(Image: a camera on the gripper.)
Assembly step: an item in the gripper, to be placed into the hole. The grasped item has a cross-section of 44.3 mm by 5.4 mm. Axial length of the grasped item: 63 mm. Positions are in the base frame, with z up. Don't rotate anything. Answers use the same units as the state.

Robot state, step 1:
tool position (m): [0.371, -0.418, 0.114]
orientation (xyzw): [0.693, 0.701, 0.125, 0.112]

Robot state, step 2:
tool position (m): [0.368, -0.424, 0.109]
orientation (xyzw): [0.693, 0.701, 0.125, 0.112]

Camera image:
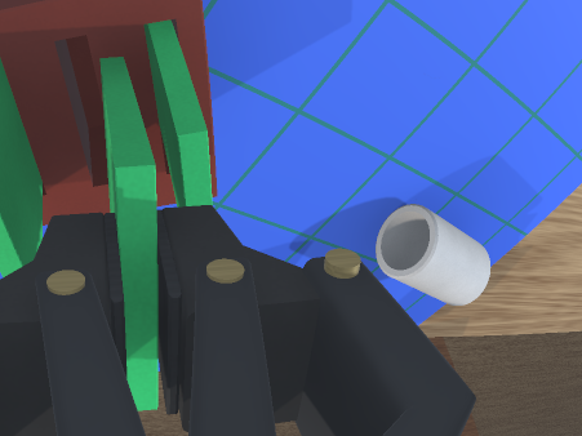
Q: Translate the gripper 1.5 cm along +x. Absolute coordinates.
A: [0.383, -0.424, 0.109]
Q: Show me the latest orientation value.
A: [0.693, 0.701, 0.125, 0.112]
